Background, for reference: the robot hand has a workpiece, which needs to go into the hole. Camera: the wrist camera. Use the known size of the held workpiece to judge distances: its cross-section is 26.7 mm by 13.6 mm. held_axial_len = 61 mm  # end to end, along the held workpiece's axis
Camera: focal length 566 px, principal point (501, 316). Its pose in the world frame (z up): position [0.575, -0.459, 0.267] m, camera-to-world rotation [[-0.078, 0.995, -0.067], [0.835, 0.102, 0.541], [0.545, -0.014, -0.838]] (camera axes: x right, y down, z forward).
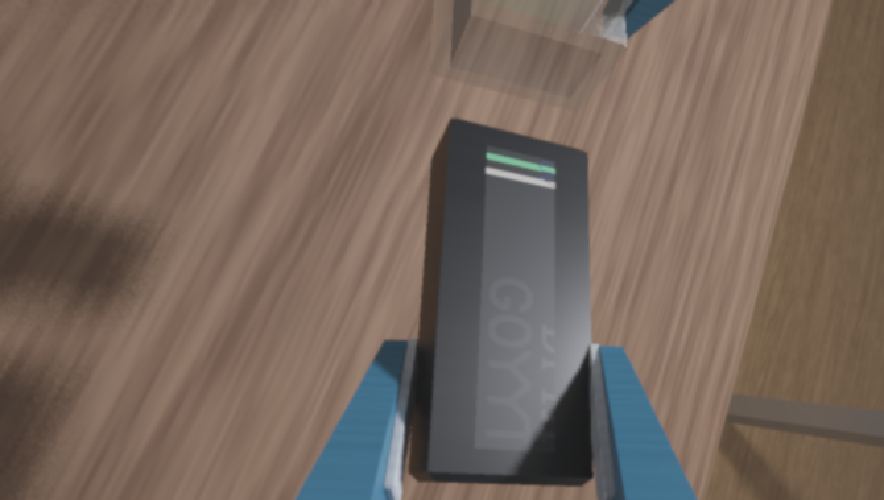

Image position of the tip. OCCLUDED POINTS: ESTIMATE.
(508, 149)
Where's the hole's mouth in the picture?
(525, 60)
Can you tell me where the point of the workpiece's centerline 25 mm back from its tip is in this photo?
(504, 271)
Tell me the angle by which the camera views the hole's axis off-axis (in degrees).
49
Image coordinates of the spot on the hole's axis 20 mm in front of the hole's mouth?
(525, 147)
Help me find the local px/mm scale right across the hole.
4.9
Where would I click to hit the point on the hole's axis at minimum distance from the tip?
(525, 151)
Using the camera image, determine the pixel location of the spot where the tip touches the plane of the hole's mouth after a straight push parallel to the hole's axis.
(509, 58)
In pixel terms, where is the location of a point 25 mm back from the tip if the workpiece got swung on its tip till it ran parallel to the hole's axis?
(507, 272)
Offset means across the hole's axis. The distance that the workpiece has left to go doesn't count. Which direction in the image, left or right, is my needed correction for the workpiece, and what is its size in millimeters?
Right, 3.2 mm
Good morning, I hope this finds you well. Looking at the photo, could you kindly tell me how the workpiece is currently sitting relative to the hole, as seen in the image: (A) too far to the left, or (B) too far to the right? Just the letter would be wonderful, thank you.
A
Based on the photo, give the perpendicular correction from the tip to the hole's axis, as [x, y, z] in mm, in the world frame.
[-0.1, 3.0, 1.3]
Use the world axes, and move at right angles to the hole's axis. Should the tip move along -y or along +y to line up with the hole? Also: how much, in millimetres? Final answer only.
3.0 mm +y
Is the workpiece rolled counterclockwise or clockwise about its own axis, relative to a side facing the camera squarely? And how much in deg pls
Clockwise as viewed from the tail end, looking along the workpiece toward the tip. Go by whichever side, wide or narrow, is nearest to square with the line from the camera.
20 degrees clockwise
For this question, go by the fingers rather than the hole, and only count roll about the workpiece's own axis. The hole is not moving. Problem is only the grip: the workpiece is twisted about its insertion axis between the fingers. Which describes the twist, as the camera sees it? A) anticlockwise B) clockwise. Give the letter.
B
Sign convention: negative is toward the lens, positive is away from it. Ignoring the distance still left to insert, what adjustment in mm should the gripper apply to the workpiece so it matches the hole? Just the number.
0.6
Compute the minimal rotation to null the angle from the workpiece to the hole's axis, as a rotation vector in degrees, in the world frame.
[0, 0, 1]
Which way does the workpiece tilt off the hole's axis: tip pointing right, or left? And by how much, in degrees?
1 degree right
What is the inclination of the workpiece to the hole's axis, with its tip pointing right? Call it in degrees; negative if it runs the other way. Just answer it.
1
